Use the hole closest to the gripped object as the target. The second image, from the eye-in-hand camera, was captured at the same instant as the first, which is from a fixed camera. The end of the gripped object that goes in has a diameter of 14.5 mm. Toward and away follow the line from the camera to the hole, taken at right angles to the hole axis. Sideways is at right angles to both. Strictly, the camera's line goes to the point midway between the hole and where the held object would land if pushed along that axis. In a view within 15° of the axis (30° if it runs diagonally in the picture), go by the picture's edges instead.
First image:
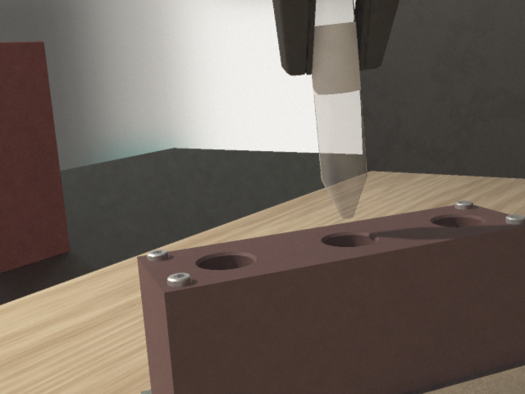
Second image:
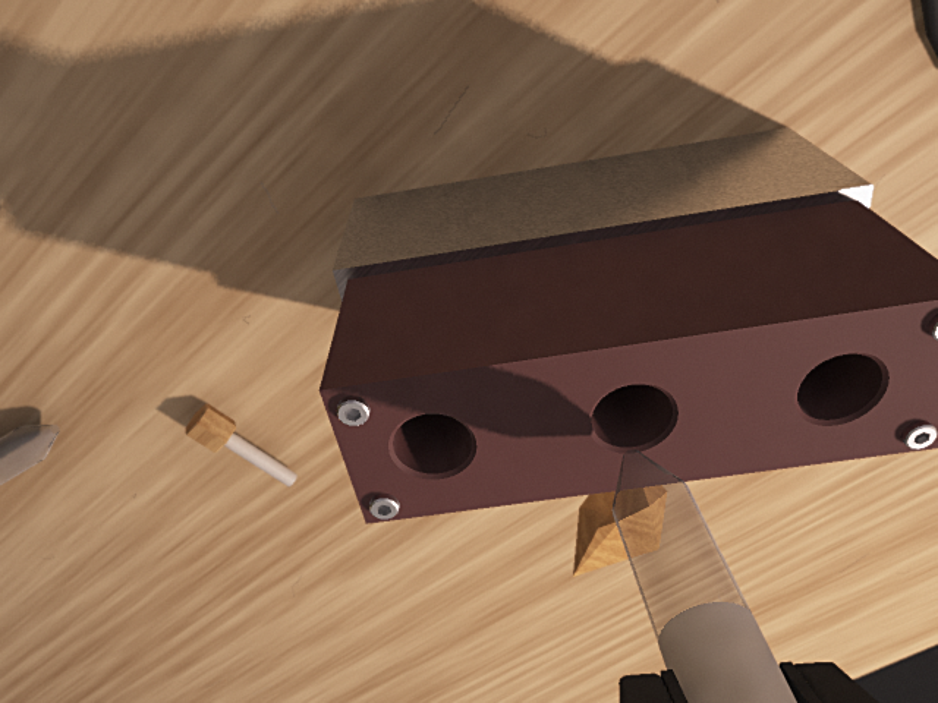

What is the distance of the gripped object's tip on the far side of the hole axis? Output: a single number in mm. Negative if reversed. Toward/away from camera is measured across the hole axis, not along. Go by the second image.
3.7
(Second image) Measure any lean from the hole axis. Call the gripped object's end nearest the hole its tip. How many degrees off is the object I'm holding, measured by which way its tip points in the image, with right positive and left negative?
-3°
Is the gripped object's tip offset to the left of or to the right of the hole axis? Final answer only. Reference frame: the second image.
left
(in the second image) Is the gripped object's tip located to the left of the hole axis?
yes
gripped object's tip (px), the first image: (347, 217)
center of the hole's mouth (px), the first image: (349, 239)
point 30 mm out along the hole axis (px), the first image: (345, 144)
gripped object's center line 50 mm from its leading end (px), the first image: (334, 59)
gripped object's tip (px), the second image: (631, 456)
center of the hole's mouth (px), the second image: (633, 419)
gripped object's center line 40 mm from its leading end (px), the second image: (706, 632)
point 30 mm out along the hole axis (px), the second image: (673, 534)
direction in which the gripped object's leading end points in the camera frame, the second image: [-0.08, -0.53, 0.85]
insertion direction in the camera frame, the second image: [-0.03, -0.55, 0.83]
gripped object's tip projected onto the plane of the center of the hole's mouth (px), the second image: (625, 436)
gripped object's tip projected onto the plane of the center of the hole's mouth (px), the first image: (348, 235)
